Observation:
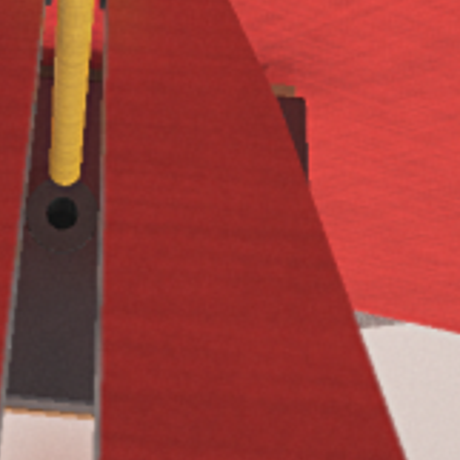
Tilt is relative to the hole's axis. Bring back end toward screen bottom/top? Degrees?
Toward screen bottom, 13°
